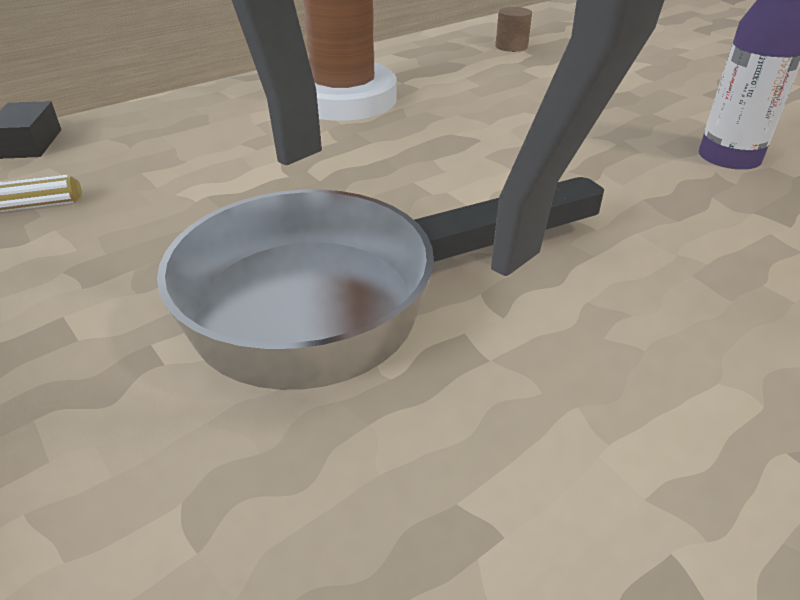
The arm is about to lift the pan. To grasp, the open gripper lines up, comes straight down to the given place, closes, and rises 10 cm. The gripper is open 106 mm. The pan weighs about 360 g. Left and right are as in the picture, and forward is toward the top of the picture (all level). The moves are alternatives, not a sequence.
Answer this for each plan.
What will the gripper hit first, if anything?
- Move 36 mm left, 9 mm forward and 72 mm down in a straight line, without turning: Nothing
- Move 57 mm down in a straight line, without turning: Nothing
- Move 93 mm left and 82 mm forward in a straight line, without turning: Nothing
